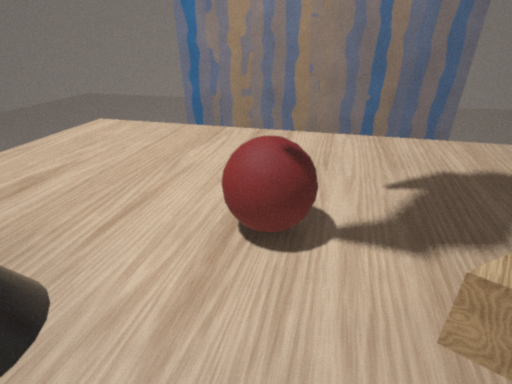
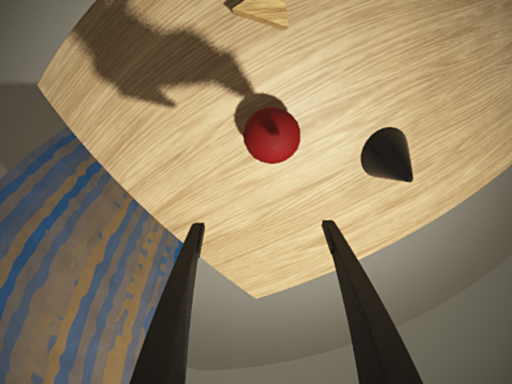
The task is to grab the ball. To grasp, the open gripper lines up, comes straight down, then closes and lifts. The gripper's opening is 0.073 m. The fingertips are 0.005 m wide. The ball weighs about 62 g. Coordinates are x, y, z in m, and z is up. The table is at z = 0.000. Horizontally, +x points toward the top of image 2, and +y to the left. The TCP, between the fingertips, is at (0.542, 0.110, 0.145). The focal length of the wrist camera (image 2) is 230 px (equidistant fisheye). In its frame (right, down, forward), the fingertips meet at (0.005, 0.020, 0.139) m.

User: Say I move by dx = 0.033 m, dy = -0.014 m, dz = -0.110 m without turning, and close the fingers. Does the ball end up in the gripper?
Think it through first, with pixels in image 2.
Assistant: Open fingertips: (233, 117) and (309, 117)
Their height above the table: 0.035 m
Way in: clear.
The fingers overlap it by 0.016 m from their tips.
They only catch its edge, so the first finger pushes it aside.
Answer: No

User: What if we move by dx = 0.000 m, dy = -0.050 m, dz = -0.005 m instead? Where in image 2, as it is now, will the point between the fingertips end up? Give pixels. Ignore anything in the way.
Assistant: (339, 215)

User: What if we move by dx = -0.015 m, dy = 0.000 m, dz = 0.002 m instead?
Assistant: (263, 242)

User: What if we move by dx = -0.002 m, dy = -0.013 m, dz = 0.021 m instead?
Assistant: (289, 253)

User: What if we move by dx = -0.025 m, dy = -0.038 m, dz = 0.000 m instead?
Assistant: (316, 248)
